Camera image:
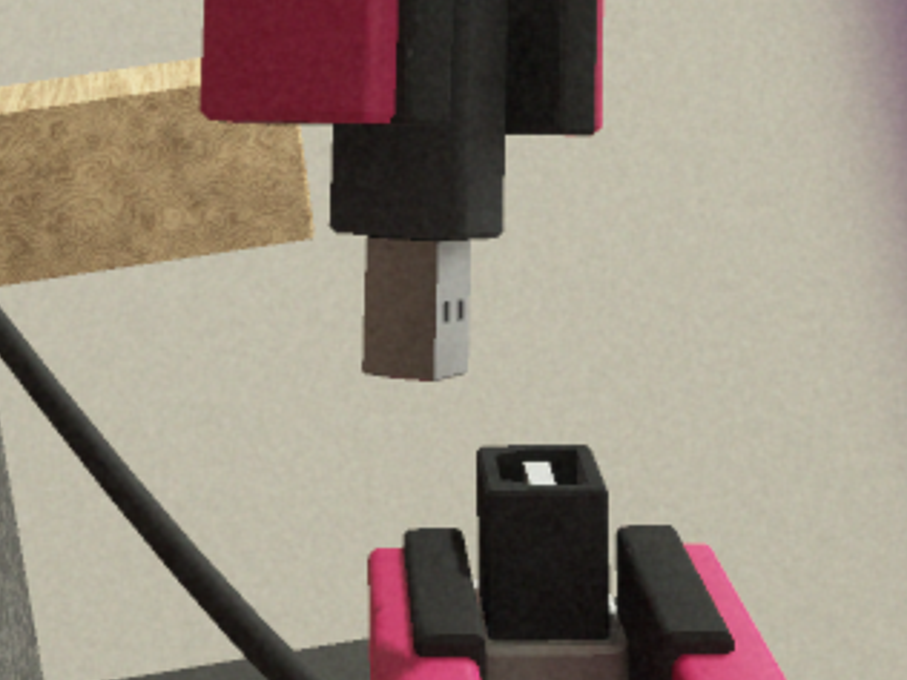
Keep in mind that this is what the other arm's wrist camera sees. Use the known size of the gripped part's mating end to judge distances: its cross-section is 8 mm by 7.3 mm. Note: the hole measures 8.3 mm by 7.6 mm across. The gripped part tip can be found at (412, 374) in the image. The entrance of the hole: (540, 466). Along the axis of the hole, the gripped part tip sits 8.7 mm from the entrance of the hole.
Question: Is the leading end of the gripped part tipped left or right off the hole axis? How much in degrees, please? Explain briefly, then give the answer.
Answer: Leading end at (412, 374)
20 mm back along its center line: (419, 144)
If it were straight, that would be at (409, 149)
The difference has a component of 8.7 px right
At about 11.32 px/mm, that's 8.7 / 11.32 = 0.8 mm
Its rear end leans asin(0.8 / 20) = 2° that way, so its leading end points left
=> Left, 2 degrees
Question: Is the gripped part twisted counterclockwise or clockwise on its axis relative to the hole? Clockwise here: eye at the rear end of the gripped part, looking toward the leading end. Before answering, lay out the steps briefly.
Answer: Across its leading end, its midline runs from (374, 371) to (451, 378)
Matched to the hole, that would run from (371, 372) to (454, 376)
So it's rolled about 25° clockwise
=> Clockwise
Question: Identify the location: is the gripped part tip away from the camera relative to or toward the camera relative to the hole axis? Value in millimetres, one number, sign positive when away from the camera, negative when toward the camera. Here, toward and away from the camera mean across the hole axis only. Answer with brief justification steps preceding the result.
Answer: Leading end at (412, 374), hole at (540, 466)
Gap along the axis ≈ 8.7 mm
Pushed straight in, it lands at (414, 472)
Its miss has a component of 7.3 px toward the camera
Scale that way ≈ 4.3 px/mm
Offset = 7.3 / 4.3 = 1.7 mm
=> -1.7
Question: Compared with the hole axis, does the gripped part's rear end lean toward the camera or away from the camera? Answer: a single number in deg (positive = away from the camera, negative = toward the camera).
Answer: 12
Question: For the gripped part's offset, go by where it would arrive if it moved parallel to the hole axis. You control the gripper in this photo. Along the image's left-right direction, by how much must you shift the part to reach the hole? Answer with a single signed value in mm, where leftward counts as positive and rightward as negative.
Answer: -11.1 mm
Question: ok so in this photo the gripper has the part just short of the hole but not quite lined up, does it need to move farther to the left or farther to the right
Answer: farther to the right
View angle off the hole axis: 69 degrees
